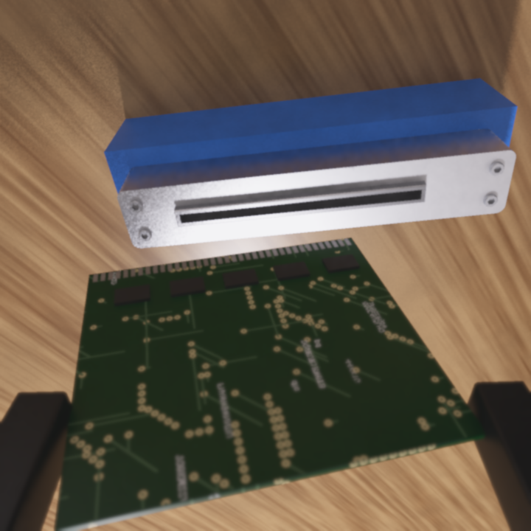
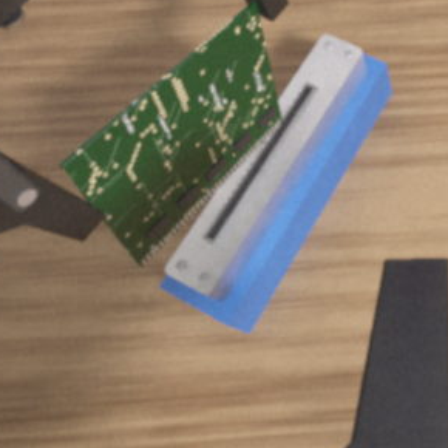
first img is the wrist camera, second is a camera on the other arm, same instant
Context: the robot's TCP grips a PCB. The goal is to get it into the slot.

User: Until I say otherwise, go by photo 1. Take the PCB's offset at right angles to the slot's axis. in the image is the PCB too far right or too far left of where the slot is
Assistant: too far left

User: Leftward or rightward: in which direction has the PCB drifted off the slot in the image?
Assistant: Leftward

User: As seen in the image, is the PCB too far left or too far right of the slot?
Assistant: Too far left

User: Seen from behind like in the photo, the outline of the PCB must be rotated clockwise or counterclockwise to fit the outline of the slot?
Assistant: counterclockwise

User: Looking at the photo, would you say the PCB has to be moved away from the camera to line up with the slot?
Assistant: No

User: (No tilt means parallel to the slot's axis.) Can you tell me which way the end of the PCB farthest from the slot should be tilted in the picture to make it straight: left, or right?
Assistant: Left
